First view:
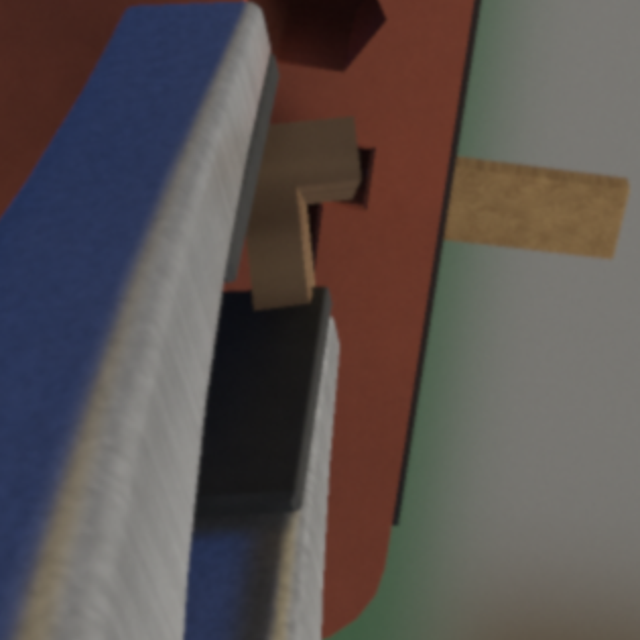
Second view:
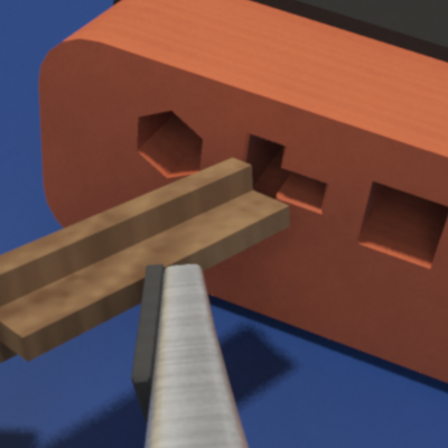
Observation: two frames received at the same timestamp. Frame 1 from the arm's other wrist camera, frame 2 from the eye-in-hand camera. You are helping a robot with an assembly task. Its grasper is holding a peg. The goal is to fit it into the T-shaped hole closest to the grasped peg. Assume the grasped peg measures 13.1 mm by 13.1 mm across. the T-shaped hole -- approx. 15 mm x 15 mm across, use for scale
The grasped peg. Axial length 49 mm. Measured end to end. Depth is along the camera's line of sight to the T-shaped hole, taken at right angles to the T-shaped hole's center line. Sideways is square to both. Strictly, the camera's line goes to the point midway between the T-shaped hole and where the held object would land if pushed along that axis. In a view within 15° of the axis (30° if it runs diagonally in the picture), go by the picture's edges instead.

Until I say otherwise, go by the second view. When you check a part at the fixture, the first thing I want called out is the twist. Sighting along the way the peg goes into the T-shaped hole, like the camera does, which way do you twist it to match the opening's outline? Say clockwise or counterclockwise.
clockwise
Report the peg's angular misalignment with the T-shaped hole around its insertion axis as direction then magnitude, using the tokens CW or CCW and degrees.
CCW 14
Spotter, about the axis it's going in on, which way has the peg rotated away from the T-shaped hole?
Counterclockwise
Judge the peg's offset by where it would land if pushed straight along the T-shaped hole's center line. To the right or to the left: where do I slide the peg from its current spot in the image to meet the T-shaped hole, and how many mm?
To the right, 1 mm
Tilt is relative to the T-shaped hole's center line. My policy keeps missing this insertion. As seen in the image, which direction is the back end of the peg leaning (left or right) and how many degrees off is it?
Left, 22 degrees
